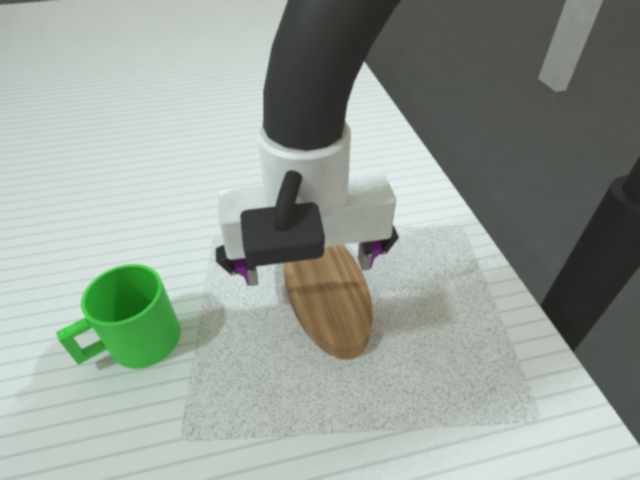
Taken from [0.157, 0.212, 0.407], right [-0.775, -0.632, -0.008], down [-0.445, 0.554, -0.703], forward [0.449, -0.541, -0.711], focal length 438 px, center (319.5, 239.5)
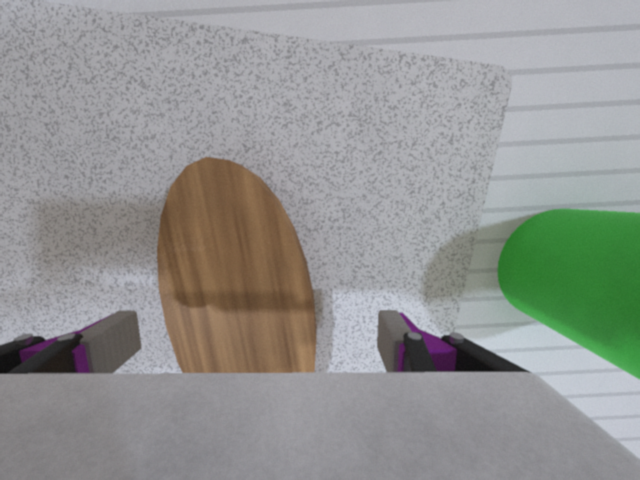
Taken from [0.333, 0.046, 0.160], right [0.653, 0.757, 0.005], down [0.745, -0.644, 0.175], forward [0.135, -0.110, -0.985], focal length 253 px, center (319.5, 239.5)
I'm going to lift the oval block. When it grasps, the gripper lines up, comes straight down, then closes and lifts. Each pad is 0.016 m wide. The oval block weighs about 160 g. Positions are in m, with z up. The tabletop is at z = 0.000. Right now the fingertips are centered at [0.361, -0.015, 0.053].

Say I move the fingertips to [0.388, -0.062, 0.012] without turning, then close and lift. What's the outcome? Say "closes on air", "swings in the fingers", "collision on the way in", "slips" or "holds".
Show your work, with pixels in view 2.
Open fingertips: [165, 369] and [331, 369]
Their height above the table: 0.012 m
Way in: clear.
The fingers overlap it by 0.010 m from their tips.
Width at the pads: 0.081 m
Once gripped, the pads press on it about 10° from head-on.
Weight: about 160 g
Center of mass: [244, 310], 0.041 m horizontally from the middle of where it's gripped
The pads can hold that.
Answer: holds

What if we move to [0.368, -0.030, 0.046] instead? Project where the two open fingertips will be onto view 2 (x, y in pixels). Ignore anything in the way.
[139, 351] and [359, 350]
